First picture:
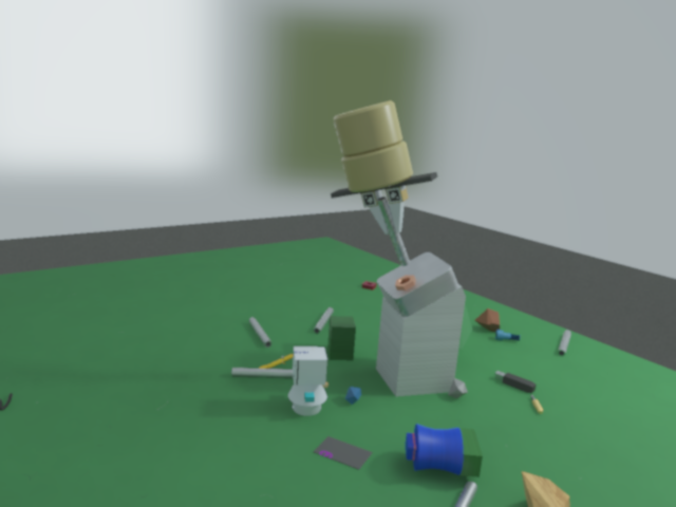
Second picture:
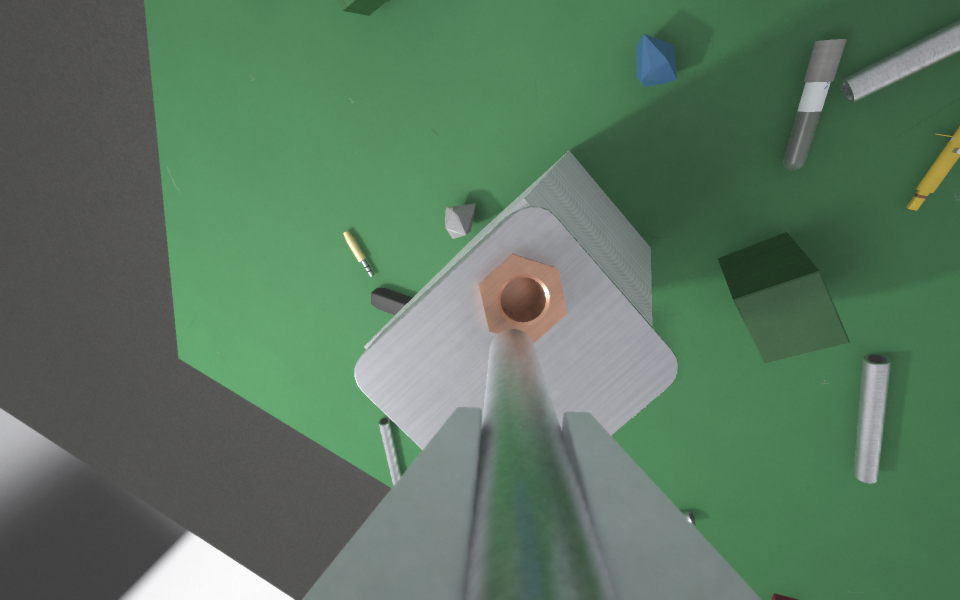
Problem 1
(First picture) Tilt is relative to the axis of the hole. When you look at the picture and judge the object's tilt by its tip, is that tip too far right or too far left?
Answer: The tip is too far left.
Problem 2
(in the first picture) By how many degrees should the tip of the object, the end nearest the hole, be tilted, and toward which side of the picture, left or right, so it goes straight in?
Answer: 3° to the right
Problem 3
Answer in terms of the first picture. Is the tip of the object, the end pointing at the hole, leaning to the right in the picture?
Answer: No
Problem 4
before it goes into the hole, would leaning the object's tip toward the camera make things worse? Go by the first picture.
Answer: no
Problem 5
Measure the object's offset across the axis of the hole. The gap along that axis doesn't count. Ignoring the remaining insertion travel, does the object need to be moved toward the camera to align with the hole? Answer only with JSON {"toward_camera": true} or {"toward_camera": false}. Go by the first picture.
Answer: {"toward_camera": true}
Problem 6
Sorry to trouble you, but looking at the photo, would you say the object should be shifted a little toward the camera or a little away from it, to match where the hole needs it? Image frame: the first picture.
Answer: toward
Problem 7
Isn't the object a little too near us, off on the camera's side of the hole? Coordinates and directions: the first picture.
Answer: No
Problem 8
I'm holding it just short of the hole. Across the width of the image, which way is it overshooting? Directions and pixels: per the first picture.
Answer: To the right.
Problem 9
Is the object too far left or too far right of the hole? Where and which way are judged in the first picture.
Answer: right
